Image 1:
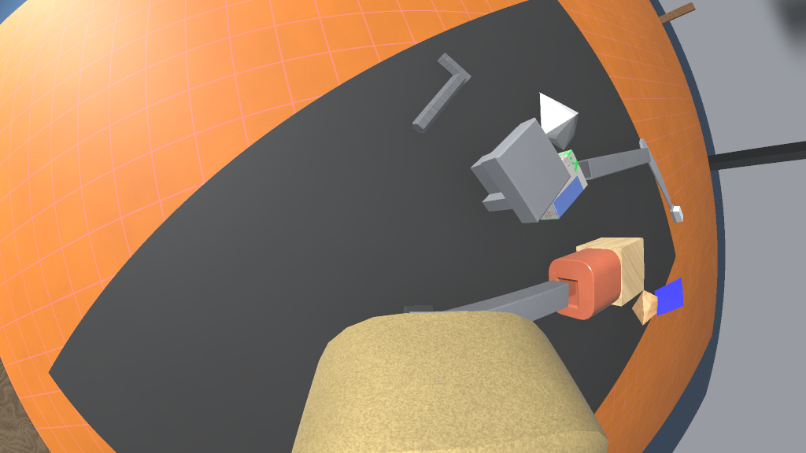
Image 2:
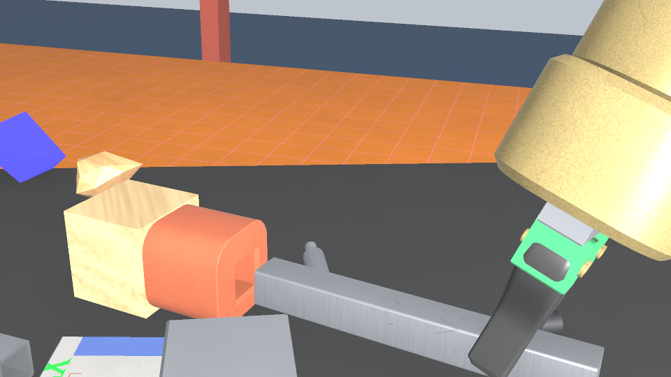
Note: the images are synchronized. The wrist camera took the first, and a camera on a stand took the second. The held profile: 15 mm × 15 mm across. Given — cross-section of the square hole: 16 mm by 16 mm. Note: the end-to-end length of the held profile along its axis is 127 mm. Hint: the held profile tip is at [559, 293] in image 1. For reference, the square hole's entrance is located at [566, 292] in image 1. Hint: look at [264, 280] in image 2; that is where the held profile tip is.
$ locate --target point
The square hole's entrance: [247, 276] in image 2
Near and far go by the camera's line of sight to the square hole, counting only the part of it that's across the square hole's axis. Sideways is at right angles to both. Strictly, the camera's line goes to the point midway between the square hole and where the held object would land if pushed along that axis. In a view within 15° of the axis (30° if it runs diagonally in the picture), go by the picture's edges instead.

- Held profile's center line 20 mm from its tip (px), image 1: [537, 301]
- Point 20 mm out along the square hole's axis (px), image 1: [546, 302]
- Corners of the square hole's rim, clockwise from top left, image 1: [557, 279], [575, 282], [576, 306], [558, 302]
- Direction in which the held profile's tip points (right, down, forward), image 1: [0.94, -0.10, 0.32]
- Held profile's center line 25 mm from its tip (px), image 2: [319, 296]
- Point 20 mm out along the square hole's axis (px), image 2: [291, 287]
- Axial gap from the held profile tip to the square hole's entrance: 9.8 mm
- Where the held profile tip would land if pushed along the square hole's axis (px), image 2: [243, 274]
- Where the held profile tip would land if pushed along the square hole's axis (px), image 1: [569, 288]
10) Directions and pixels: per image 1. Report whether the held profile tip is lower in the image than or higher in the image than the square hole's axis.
Higher
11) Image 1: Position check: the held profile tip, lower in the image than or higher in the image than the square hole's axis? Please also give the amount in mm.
1.8 mm higher
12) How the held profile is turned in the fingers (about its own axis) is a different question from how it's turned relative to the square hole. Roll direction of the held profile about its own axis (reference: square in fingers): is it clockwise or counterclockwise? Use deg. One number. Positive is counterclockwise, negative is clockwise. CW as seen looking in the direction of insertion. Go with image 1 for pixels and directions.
17
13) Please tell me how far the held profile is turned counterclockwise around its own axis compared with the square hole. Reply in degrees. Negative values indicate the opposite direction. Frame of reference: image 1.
-1
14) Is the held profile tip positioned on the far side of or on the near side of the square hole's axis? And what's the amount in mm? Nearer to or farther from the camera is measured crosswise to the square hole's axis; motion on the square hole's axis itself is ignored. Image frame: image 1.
3.5 mm to the near side
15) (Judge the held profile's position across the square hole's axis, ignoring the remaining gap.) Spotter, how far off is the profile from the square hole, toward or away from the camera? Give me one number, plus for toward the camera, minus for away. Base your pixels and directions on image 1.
+3.5 mm
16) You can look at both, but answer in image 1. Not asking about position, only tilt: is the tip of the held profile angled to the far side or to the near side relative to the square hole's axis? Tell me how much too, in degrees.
1° to the far side
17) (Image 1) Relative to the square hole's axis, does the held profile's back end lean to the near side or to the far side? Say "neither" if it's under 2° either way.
neither
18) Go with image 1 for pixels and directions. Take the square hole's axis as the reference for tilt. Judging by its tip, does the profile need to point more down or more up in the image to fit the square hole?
up
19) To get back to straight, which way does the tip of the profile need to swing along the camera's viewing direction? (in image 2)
Toward the camera
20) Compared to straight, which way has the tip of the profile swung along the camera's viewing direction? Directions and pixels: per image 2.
Away from the camera
